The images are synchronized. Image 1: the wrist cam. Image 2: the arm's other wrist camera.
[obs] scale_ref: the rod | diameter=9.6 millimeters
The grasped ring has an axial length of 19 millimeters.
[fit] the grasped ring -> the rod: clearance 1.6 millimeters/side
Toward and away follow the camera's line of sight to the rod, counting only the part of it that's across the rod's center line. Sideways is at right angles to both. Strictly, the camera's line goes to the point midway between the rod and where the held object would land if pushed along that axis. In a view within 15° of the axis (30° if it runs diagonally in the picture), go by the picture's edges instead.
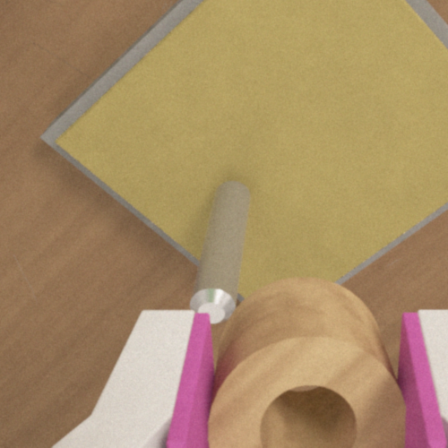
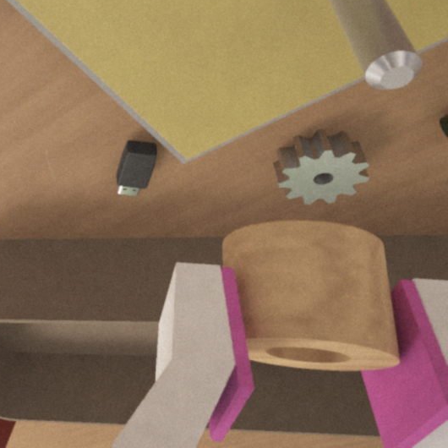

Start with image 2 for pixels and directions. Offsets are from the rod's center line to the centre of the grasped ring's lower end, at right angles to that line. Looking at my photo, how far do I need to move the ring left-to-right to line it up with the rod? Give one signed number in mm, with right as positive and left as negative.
+24.8 mm
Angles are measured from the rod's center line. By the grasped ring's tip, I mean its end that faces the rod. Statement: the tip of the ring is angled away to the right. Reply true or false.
true
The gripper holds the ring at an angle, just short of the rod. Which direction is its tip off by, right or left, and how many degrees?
Right, 11 degrees
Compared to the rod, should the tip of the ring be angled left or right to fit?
Left.
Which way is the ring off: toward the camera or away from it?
Away from the camera, 5.1 mm.
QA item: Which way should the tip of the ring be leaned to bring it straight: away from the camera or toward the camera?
The tip should be leaned 13° away from the camera.
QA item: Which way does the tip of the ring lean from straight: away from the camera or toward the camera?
The tip leans 13° toward the camera.
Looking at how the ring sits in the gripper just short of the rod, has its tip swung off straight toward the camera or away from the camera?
Its tip has swung 13° toward the camera.
